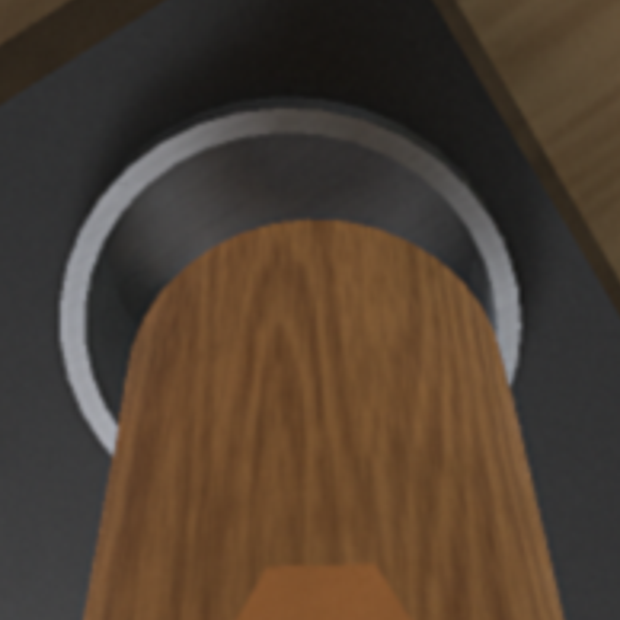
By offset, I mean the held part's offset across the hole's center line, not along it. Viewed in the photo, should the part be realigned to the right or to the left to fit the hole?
Left
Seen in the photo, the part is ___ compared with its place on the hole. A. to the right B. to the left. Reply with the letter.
A
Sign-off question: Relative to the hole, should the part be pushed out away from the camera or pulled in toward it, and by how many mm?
In toward the camera, 0.8 mm
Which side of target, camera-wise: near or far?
Far.
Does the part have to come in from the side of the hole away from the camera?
Yes
